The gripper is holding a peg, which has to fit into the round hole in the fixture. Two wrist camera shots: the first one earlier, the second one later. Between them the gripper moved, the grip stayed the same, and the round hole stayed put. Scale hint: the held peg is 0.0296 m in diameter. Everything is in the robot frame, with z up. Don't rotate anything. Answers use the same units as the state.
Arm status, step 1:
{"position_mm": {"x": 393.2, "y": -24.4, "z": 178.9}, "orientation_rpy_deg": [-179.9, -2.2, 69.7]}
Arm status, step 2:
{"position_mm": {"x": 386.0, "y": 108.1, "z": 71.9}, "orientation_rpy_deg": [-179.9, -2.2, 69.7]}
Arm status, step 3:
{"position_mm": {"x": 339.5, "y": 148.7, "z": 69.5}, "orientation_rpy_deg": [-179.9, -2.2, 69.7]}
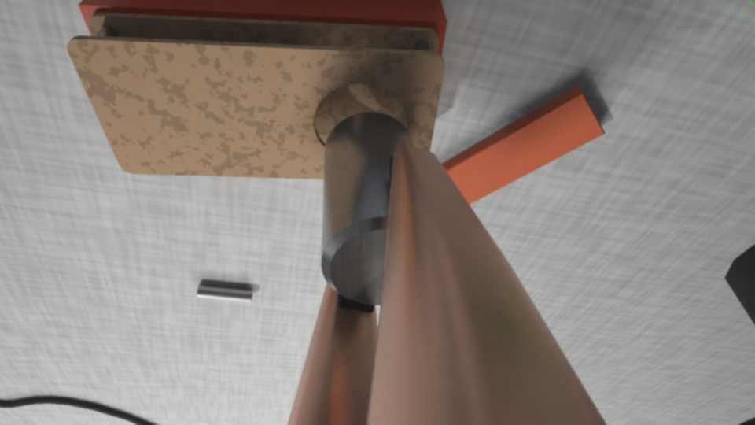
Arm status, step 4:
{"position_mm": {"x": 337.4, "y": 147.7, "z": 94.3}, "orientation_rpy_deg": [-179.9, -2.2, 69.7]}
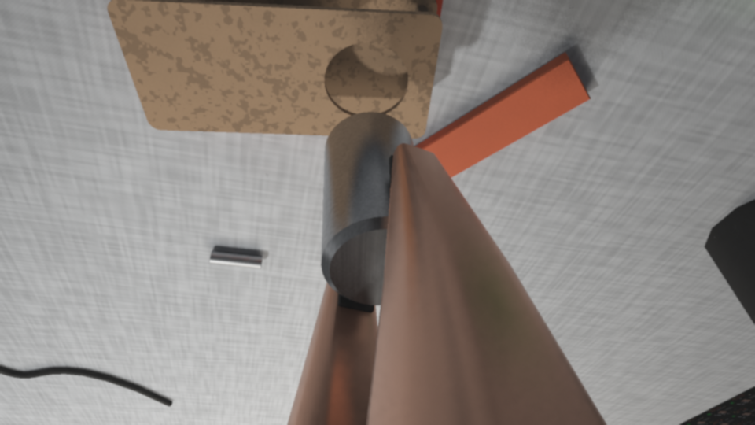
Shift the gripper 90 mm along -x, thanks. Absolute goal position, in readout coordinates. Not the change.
{"x": 247.4, "y": 147.7, "z": 94.3}

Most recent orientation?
[-179.9, -2.2, 69.7]

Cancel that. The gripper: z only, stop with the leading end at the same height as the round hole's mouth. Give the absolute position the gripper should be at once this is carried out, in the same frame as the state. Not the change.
{"x": 337.4, "y": 147.7, "z": 66.4}
